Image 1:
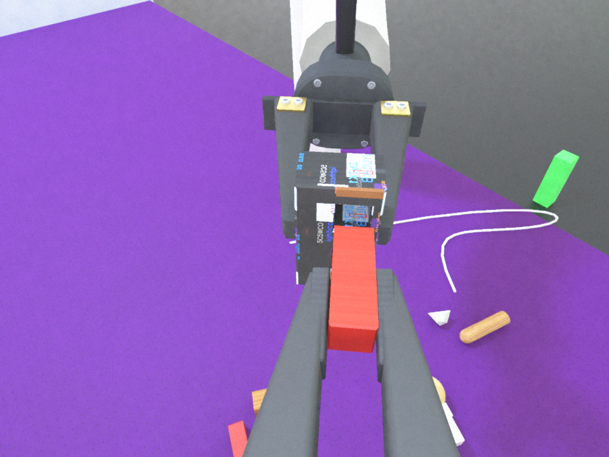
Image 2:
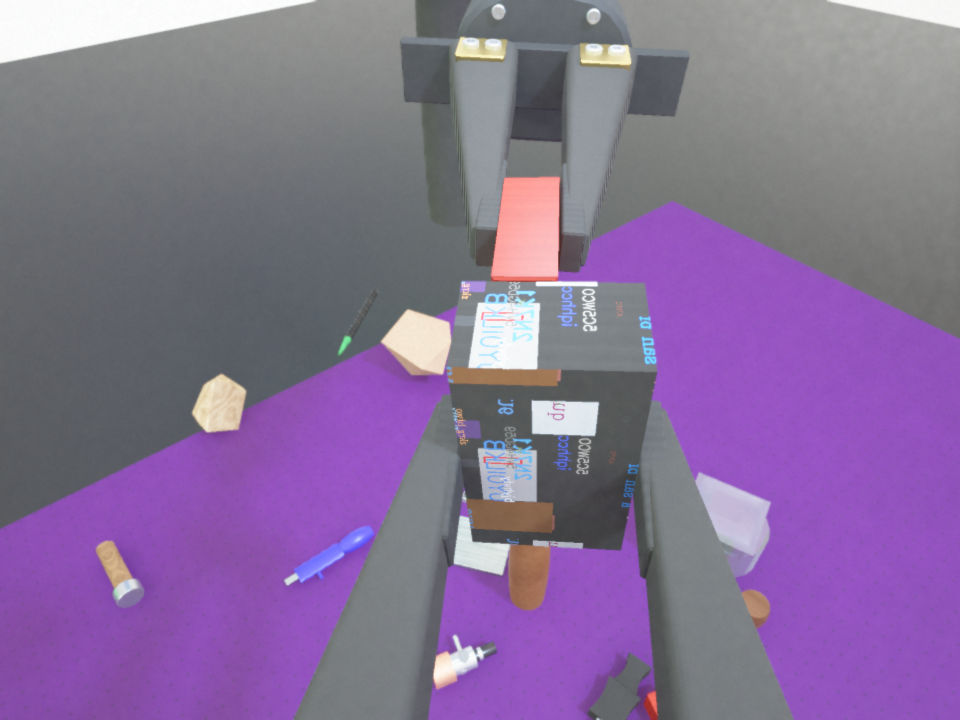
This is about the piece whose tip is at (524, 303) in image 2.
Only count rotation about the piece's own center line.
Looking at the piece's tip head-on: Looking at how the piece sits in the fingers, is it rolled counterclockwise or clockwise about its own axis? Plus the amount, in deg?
4° counterclockwise
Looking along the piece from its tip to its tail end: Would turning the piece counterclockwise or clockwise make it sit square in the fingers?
Clockwise
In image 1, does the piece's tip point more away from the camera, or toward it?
Away
